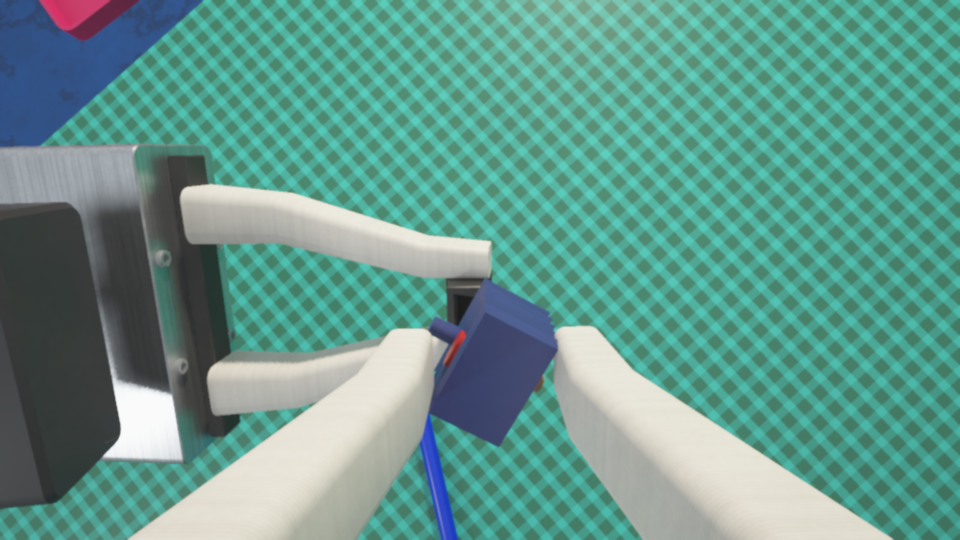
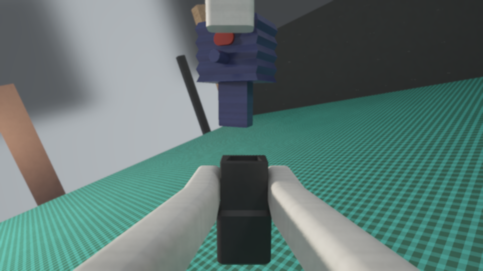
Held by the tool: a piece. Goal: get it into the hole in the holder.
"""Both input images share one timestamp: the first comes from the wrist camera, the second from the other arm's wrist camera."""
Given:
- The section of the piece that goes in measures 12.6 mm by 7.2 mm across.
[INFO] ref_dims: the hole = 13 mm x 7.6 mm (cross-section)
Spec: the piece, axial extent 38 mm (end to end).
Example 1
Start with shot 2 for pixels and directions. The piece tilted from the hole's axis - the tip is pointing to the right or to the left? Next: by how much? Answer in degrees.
0 degrees

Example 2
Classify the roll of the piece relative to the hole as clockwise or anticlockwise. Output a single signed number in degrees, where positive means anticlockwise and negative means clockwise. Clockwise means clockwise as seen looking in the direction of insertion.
-29

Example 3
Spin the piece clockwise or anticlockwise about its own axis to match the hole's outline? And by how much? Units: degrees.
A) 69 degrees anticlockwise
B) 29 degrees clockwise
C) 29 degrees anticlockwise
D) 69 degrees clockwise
C

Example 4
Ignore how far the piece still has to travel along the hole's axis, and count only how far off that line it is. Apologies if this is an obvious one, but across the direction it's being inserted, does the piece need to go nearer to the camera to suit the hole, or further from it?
nearer

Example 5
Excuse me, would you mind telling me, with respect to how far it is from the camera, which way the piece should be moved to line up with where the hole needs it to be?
Nearer the camera

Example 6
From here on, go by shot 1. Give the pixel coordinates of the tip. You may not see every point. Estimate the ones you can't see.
[490, 318]

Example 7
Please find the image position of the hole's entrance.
[467, 315]

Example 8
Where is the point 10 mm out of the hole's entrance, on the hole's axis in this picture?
[466, 326]

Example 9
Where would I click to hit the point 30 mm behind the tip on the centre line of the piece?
[491, 364]

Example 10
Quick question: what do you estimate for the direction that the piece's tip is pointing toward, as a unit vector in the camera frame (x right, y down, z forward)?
[0.01, -0.23, 0.97]

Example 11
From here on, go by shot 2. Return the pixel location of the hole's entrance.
[243, 158]

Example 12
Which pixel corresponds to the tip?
[237, 126]

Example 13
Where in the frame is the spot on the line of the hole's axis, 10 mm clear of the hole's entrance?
[244, 131]

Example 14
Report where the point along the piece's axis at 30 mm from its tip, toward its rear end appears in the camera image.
[236, 46]

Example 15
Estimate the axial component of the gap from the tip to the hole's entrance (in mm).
11 mm

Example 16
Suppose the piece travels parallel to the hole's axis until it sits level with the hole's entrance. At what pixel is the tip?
[237, 154]

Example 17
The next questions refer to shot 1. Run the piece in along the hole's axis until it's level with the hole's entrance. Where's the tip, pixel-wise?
[490, 306]

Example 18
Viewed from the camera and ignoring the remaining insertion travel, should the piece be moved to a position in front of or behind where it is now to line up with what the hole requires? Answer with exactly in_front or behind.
behind

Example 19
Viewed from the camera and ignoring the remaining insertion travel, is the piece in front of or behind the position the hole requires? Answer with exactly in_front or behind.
in_front
